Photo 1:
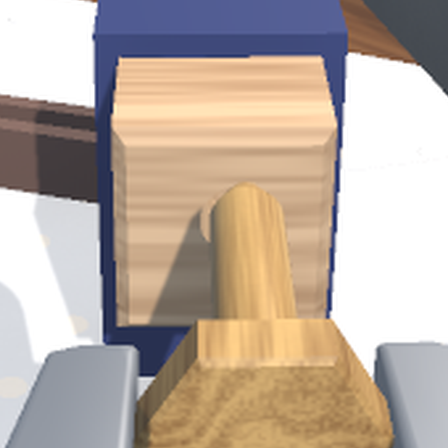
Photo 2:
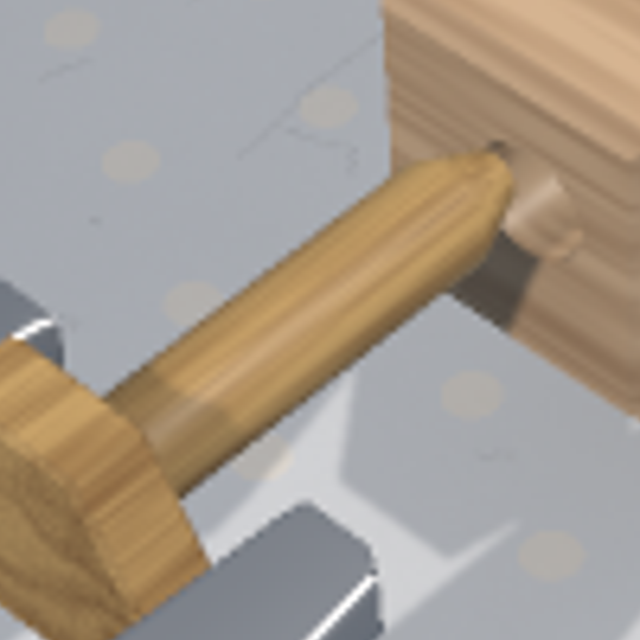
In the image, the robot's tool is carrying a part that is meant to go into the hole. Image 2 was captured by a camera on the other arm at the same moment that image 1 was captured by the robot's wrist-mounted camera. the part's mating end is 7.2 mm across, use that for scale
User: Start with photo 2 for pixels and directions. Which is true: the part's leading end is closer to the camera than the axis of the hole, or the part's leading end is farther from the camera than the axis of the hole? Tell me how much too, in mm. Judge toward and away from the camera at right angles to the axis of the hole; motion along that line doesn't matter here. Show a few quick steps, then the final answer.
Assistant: Photo 2: tip at [493, 175], hole at [528, 202]
Photo 1: tip at [245, 197], hole at [241, 221]
Let g be the gap along the axis, d the offset away from photo 2's camera, and s the offset downward in photo 2
s ≈ -2.5 mm
In photo 2 it looks 0.6 mm out along the axis: 0.86 g + 0.51 d = 0.6
In photo 1 it looks 0.5 mm across the axis (right is positive): -0.63 d + 0.77 s = 0.5
Solving: g = 3.0 mm, d = -3.8 mm
Answer: Closer, 3.8 mm

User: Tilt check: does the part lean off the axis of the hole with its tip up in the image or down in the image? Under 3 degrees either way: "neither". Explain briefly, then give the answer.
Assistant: Tip at [493, 175]
30 mm back along its center line: [119, 465]
If it were straight, that would be at [119, 465]
The difference has a component of 0.0 px down in the image
At about 18.26 px/mm, that's 0.0 / 18.26 = 0.0 mm
Its tail end leans asin(0.0 / 30) = 0° that way
Answer: neither
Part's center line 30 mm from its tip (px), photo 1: [260, 390]
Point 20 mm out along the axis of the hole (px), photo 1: [250, 339]
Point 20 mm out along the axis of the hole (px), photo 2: [290, 389]
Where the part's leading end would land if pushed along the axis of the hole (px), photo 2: [528, 148]
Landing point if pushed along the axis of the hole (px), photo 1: [243, 182]

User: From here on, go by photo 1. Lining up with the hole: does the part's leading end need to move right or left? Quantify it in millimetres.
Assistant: Left, 0.5 mm
